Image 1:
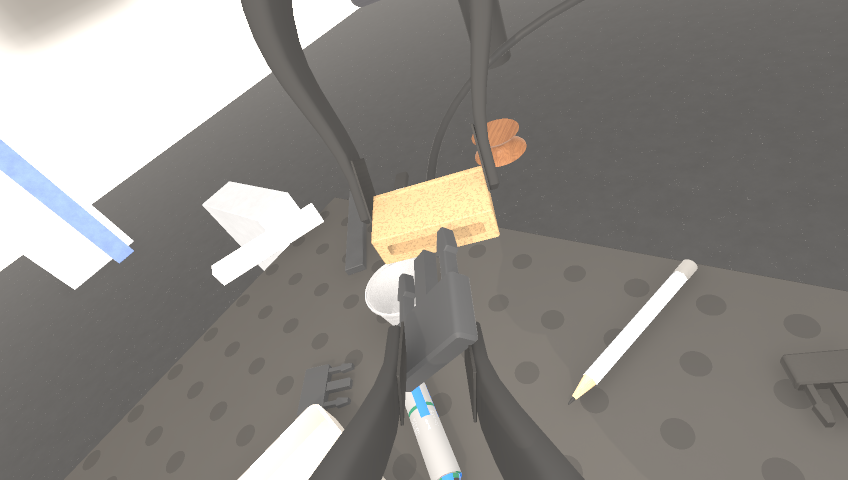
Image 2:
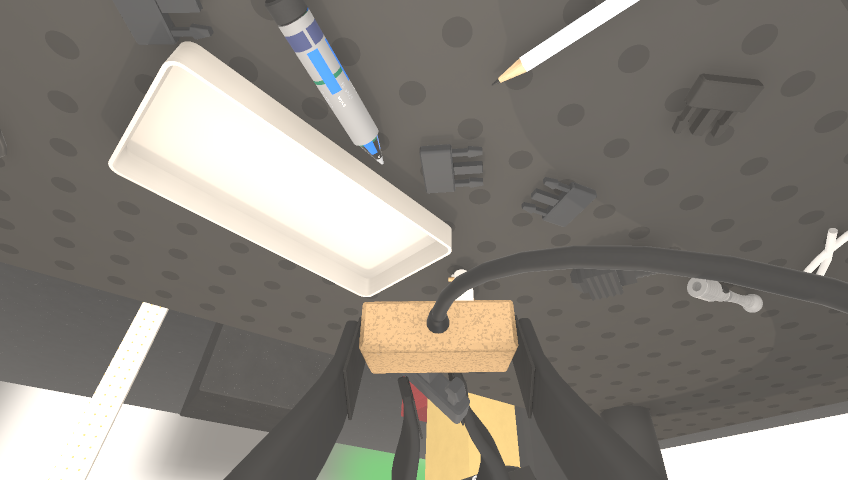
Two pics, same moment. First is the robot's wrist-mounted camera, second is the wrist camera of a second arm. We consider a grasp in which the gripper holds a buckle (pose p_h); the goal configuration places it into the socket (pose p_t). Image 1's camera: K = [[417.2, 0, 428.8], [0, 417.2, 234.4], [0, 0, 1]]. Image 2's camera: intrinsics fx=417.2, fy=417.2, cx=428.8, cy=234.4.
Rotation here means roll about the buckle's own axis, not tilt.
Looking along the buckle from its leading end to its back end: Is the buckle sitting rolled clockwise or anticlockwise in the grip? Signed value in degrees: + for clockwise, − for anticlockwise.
-32

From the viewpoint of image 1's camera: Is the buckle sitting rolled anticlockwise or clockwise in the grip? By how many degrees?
clockwise, 32°

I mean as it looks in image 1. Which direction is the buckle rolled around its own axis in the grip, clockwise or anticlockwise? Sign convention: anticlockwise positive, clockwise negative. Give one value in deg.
-32

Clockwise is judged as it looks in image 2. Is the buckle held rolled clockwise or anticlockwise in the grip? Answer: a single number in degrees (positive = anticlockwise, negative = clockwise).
32
